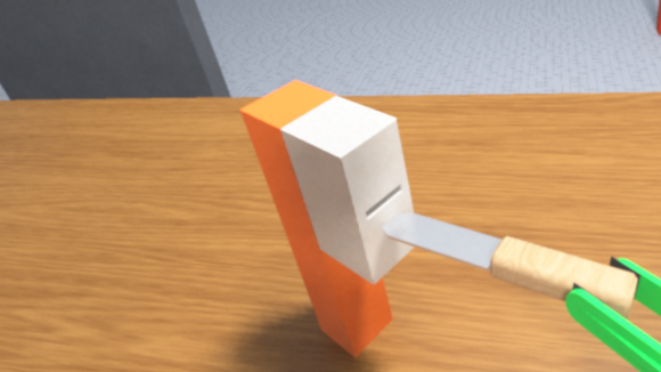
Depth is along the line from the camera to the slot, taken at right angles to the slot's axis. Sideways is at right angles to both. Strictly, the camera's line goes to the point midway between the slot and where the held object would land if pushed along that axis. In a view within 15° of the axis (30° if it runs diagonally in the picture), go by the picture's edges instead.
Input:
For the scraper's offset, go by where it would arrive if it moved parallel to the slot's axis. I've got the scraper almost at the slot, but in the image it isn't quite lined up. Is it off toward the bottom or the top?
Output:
bottom
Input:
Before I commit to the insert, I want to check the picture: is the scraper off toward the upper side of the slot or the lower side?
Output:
It's off toward the lower side in the picture.
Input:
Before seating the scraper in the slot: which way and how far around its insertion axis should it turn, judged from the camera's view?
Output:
counterclockwise 10°
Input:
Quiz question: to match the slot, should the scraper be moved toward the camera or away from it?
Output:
Toward it
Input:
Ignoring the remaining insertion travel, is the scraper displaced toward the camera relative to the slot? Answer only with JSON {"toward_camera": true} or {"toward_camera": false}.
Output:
{"toward_camera": false}
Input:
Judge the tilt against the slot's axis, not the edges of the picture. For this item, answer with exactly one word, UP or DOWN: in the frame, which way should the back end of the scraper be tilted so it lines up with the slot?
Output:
DOWN
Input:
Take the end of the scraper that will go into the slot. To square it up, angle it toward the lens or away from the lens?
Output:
Away from the lens
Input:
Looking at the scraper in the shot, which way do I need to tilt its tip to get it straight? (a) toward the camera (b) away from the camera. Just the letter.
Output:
b
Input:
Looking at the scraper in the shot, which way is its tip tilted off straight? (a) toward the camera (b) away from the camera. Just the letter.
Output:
a
